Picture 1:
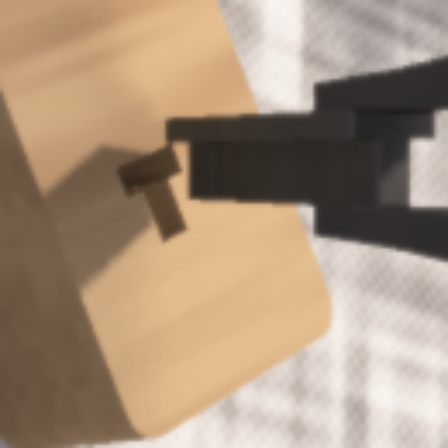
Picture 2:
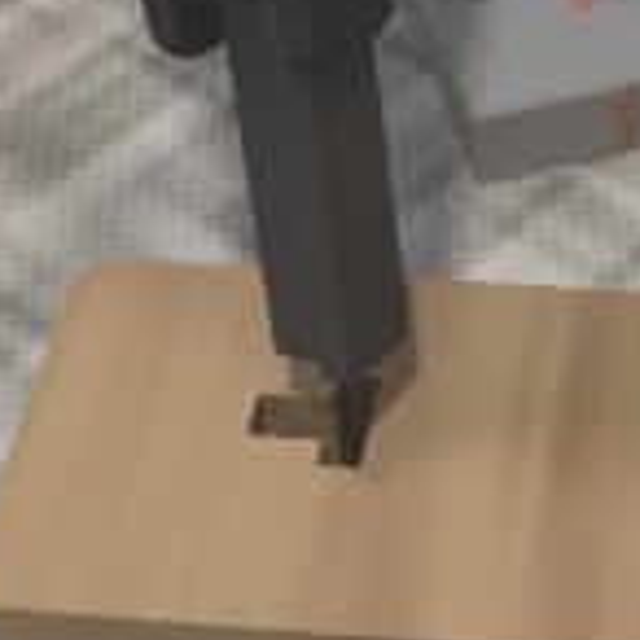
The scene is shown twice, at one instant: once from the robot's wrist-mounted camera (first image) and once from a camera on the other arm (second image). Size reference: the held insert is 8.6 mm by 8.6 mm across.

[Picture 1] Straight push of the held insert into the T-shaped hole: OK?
No. Tilt the held insert's back end 8 degrees toward the top of the picture and 20 degrees further from the camera, pivoting on its tip. Roll it 19 degrees anticlockwise, as seen from its back end. Move the held insert 3 mm toward the bottom of the picture. Then slide it straight in.
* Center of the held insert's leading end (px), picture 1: (201, 159)
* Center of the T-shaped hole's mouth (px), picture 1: (160, 195)
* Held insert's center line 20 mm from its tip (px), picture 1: (306, 159)
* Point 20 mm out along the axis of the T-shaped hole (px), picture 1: (300, 157)
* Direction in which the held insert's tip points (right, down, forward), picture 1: [-0.31, 0.00, 0.95]
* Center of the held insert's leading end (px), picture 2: (334, 354)
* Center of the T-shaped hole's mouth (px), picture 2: (311, 418)
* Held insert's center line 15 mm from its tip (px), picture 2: (307, 172)
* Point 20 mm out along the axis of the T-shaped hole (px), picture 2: (280, 237)
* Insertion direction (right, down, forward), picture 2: [0.03, 0.68, 0.73]
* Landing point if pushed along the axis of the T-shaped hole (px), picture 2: (344, 419)
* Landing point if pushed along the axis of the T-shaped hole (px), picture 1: (150, 173)
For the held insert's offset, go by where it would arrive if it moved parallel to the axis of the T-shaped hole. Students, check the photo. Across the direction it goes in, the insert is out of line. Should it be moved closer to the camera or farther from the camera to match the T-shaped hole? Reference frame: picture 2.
Farther
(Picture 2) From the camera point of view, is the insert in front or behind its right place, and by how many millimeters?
In front, 1 mm
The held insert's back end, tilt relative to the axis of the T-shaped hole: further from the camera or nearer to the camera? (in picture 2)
Further
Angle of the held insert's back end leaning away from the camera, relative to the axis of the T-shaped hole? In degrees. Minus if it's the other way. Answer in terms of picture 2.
21
